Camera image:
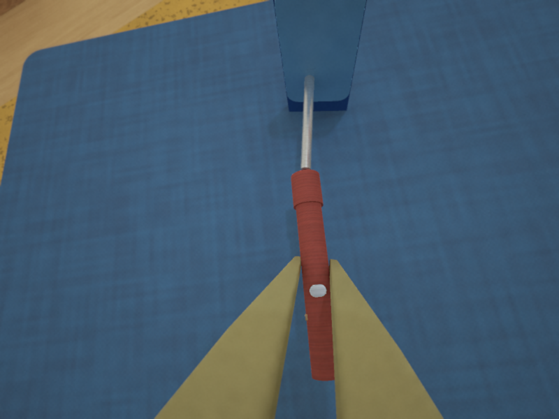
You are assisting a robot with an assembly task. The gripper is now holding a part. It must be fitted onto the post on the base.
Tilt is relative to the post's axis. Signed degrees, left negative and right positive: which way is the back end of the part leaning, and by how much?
+8°

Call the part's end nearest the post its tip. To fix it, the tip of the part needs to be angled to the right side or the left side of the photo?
It needs to be angled to the right side.

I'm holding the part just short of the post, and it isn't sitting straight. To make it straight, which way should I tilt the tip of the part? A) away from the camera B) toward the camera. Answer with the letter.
B
